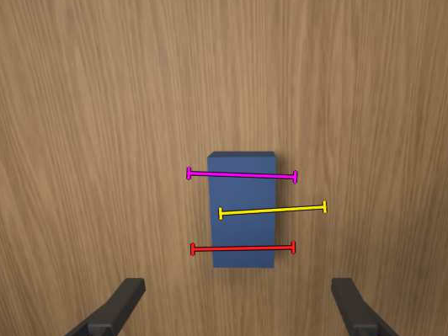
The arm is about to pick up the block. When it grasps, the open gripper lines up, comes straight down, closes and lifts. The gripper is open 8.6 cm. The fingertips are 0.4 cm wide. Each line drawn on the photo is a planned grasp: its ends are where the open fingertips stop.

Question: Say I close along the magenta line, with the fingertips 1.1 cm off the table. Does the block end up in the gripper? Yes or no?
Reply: Yes
